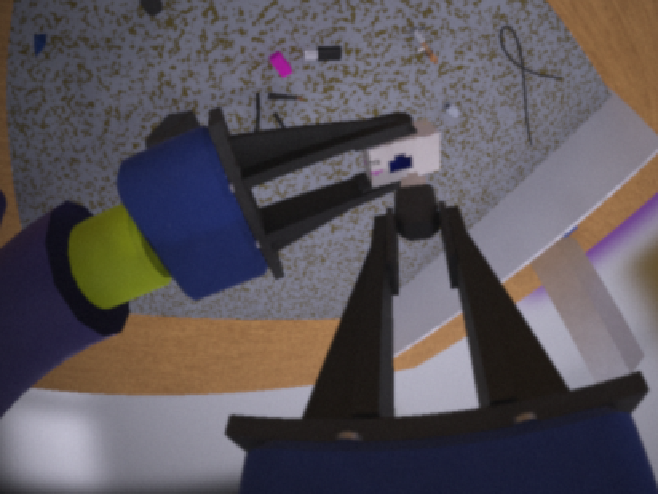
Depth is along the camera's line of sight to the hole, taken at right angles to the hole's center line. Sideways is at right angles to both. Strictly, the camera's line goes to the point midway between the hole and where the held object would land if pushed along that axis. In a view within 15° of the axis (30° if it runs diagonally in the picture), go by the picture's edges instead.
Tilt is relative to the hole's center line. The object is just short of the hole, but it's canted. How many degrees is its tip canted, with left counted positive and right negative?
-12°
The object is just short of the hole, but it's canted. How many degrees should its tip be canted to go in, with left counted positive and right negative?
+12°
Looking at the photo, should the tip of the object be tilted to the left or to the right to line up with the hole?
To the left.
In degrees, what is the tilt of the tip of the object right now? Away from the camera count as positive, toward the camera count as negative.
+15°
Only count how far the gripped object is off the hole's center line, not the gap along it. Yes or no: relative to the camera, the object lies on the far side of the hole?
Yes
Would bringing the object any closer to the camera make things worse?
No
